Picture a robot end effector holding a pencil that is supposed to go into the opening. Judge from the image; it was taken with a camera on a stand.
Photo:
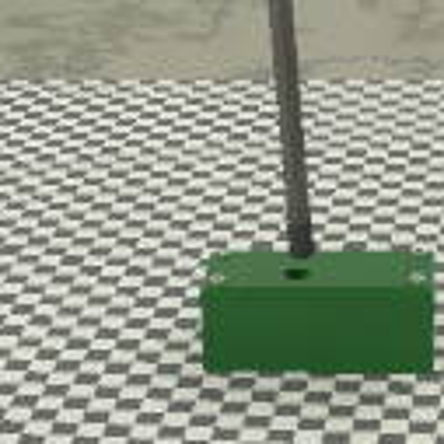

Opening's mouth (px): (297, 273)
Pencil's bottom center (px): (302, 255)
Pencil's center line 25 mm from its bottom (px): (295, 180)
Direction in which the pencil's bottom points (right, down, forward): [0.11, 0.88, 0.46]
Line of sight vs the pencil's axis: 71.9 degrees
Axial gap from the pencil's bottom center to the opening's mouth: 6 mm
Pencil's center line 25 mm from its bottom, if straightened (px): (300, 182)
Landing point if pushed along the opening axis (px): (302, 272)
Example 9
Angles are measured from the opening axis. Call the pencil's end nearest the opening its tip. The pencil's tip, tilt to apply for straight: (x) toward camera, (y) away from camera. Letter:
y
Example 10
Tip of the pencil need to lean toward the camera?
No
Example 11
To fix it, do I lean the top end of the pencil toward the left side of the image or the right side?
Right side
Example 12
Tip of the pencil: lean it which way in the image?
Left
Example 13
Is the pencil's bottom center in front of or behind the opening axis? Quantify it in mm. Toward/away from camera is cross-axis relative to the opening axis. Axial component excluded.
Unclear from this view: somewhere between 8 mm in front and 4 mm behind. A closer look or another angle would help.
